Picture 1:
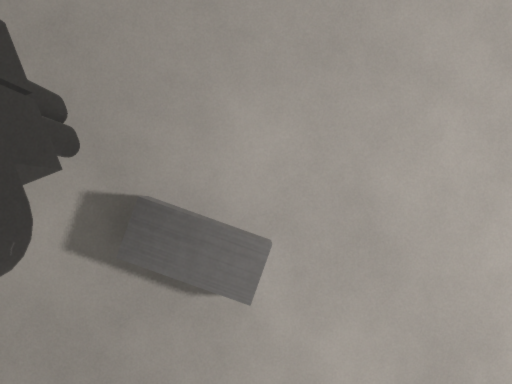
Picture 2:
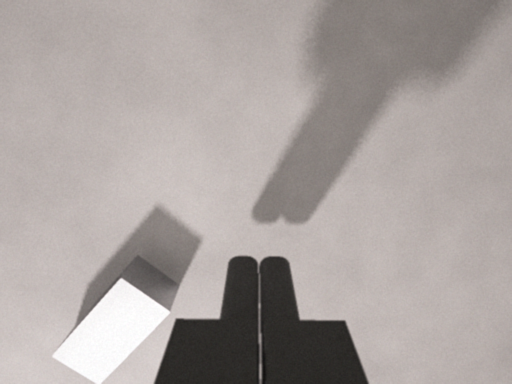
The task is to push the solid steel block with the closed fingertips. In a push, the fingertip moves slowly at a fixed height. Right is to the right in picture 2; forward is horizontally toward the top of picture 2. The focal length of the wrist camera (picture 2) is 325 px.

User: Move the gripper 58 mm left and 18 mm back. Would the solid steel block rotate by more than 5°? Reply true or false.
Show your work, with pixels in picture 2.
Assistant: The push goes from (258, 265) to (125, 302).
In picture 2, it goes mostly left.
The center of mass is at (118, 319). Projected to the push's height, it's at (114, 325).
The push's line passes above the center of mass.
Pushing left, above the center of mass, turns it counterclockwise.
Answer: true
